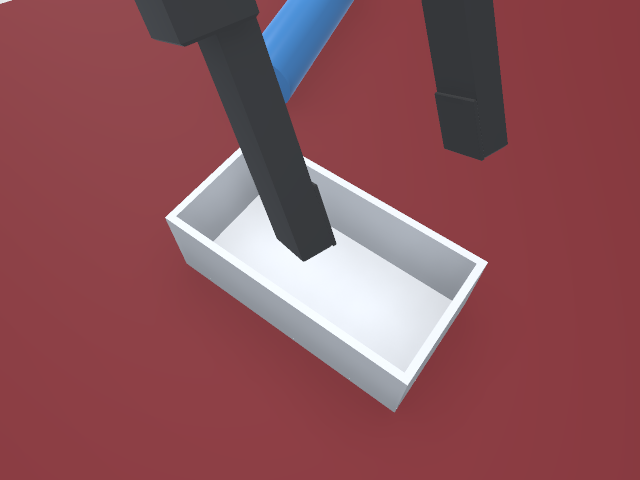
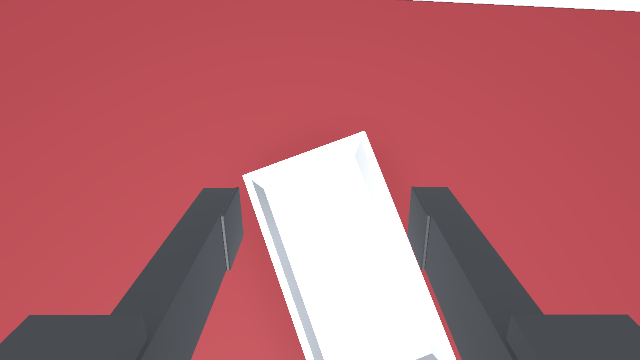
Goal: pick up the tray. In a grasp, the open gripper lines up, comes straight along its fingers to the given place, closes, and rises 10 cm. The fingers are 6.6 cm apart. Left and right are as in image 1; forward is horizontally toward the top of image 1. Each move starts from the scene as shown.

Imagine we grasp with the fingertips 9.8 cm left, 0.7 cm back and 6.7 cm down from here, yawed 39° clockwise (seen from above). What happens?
A finger hits the tray on the way in.

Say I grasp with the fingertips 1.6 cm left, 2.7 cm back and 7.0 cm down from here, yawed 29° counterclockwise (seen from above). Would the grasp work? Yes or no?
Yes

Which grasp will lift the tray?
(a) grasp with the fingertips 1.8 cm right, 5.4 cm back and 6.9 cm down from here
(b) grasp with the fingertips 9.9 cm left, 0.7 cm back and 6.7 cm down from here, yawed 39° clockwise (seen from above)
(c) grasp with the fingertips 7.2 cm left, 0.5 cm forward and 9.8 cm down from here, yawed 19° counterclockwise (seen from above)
(c)

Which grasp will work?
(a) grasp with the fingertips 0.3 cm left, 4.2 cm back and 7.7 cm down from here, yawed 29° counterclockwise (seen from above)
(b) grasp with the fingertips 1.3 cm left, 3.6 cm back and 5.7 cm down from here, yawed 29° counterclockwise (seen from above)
(a)

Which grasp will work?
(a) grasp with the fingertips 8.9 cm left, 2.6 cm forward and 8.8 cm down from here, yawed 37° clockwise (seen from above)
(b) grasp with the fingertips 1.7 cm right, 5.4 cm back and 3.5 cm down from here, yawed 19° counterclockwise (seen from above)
(a)

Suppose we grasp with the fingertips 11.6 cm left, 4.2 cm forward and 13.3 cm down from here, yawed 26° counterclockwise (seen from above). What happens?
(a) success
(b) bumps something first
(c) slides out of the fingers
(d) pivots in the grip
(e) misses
b
